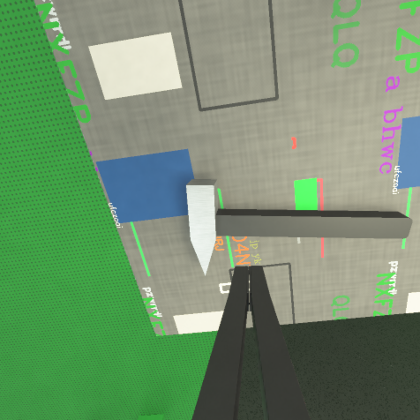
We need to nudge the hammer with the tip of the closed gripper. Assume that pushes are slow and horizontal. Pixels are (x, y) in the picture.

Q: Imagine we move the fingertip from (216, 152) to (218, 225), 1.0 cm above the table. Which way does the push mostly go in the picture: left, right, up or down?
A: down

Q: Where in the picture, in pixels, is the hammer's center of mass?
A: (216, 220)

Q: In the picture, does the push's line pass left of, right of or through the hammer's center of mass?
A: Through it

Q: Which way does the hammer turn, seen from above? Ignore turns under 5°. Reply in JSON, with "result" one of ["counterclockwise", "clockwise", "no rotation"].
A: {"result": "no rotation"}
